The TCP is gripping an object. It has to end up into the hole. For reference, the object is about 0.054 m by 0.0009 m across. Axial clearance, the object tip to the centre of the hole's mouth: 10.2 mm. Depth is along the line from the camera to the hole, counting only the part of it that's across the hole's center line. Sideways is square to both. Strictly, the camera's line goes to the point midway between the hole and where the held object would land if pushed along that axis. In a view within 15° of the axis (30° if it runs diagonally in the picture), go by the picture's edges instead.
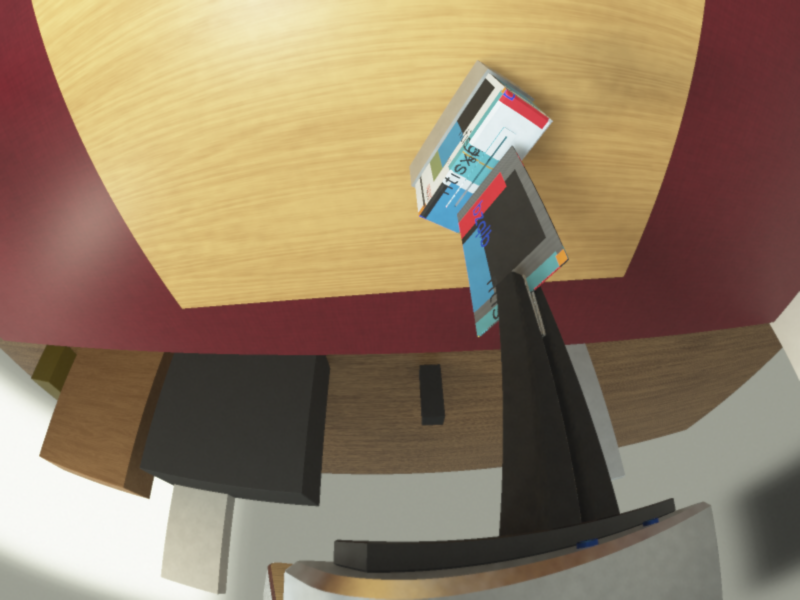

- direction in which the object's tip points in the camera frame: [0.00, -0.78, 0.63]
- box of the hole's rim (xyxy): [455, 137, 506, 205]
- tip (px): [483, 181]
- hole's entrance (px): [479, 172]
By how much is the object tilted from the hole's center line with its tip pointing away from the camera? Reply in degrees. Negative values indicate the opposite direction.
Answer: -2
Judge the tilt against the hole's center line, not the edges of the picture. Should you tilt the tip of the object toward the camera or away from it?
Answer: away
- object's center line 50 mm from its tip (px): [502, 240]
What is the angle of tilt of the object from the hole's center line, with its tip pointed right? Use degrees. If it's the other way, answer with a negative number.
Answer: +2
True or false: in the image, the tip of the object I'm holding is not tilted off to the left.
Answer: True
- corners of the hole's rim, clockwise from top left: [504, 137], [506, 138], [456, 205], [455, 204]
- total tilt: 3 degrees
